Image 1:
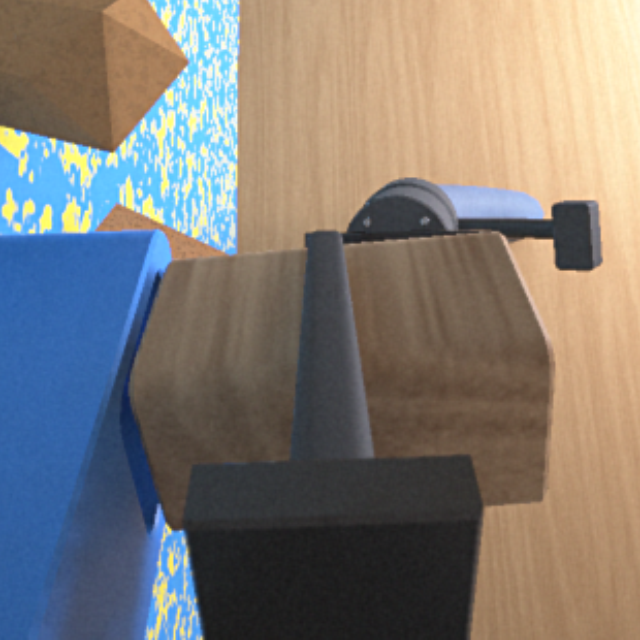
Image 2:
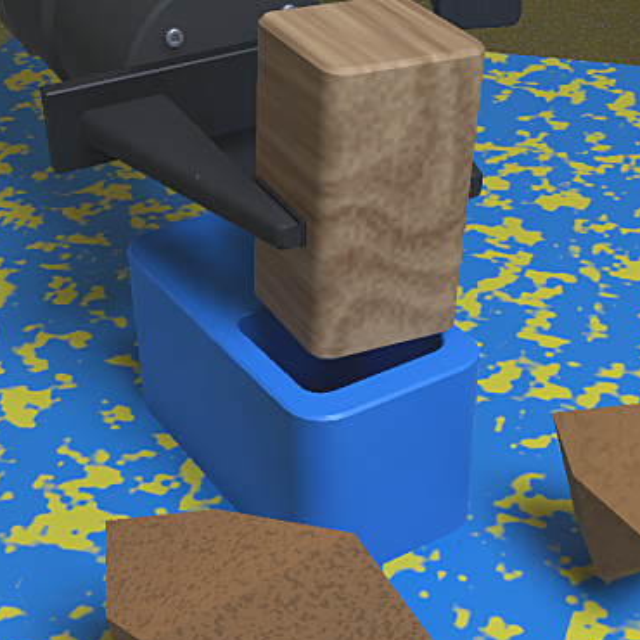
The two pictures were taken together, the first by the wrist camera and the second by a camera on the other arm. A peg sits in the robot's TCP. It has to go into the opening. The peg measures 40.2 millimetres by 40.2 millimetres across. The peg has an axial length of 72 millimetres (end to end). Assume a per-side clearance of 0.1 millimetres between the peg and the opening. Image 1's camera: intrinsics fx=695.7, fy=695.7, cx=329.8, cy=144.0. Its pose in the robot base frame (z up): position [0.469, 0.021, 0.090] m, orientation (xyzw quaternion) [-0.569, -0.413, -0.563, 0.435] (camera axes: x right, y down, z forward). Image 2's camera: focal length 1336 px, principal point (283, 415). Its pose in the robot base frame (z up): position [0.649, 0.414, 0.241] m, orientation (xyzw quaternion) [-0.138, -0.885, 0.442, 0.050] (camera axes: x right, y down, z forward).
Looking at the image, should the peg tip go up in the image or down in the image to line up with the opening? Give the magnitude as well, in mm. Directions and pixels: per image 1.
1.8 mm down
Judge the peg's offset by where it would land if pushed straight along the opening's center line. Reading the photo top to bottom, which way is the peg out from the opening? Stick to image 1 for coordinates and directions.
Toward the top
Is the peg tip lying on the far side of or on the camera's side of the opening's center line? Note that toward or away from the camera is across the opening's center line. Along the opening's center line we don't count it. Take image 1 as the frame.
Camera's side
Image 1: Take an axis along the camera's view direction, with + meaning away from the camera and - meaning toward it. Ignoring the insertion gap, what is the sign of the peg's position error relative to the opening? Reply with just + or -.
-
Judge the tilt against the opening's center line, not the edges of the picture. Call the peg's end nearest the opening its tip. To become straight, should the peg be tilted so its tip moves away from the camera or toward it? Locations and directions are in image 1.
It should be tilted so its tip moves toward the camera.
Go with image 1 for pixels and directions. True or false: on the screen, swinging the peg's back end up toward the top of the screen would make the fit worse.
True
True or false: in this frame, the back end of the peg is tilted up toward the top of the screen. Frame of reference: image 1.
True
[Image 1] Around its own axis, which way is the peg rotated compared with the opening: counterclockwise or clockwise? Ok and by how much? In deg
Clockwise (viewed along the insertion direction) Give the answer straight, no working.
5.0° clockwise
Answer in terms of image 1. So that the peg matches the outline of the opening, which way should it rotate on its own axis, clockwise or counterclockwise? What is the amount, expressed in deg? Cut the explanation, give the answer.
5.0° counterclockwise
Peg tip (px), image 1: (168, 387)
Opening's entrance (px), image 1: (156, 397)
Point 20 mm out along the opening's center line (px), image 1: (251, 394)
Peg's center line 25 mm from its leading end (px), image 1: (290, 377)
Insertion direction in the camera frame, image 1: [-1.00, 0.03, -0.01]
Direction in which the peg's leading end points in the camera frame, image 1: [-1.00, 0.09, 0.02]
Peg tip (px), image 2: (351, 309)
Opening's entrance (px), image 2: (339, 331)
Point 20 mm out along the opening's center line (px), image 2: (338, 262)
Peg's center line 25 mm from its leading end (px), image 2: (357, 220)
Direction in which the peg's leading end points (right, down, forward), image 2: [-0.03, 0.82, 0.58]
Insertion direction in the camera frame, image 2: [0.03, 0.80, 0.60]
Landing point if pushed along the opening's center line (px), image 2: (351, 321)
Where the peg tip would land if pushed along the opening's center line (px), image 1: (151, 388)
